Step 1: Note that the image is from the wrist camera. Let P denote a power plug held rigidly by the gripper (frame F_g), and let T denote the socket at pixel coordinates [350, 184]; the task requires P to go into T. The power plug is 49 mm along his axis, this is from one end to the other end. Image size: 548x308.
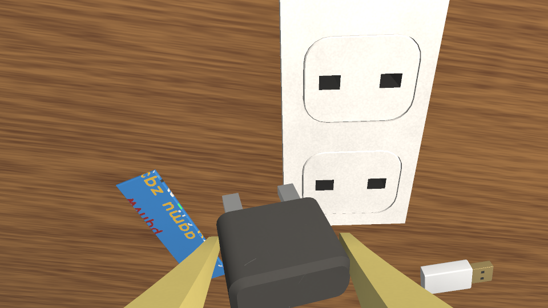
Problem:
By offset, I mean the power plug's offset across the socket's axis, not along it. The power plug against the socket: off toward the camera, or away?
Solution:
toward the camera
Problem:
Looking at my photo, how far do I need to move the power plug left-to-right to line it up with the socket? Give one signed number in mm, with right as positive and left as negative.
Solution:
+37.8 mm
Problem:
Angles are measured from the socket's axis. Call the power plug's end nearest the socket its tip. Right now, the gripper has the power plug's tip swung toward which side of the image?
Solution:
Left
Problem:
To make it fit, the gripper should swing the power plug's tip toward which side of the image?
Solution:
Right
